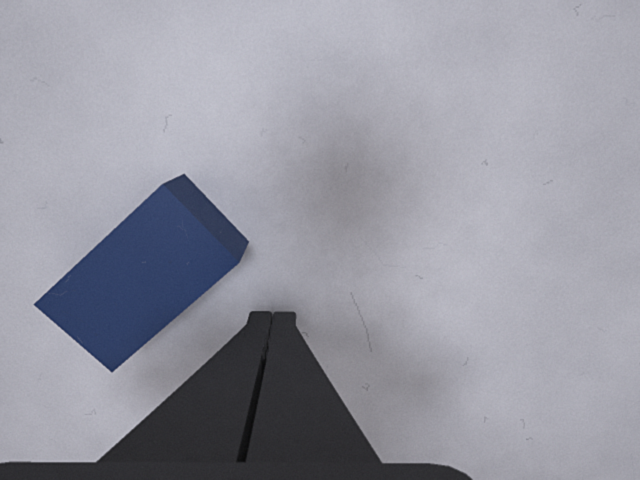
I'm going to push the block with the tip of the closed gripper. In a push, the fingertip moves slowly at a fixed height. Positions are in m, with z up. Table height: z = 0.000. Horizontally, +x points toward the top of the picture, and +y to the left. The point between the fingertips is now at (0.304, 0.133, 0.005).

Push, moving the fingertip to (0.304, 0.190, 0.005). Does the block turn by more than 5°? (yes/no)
yes

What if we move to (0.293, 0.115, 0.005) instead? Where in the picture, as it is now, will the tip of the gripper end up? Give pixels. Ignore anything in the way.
(326, 351)
